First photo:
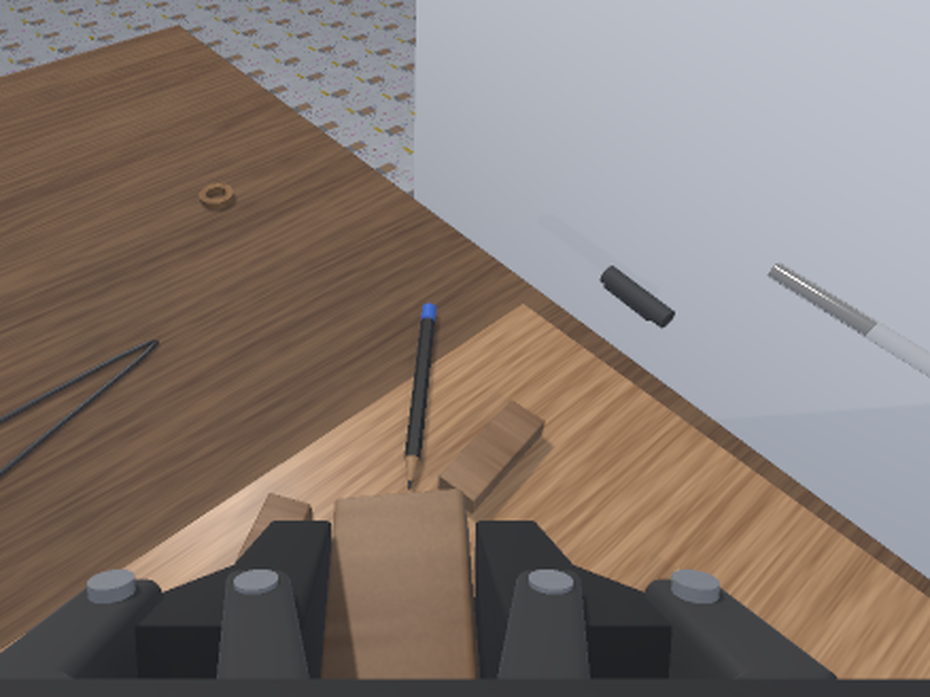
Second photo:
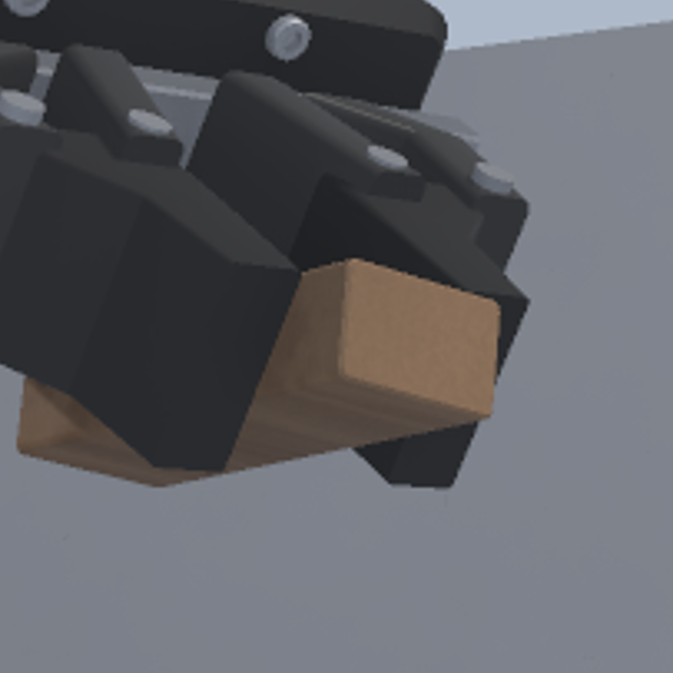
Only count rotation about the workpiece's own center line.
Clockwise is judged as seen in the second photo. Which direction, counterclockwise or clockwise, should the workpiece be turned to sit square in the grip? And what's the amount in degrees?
8.3° counterclockwise
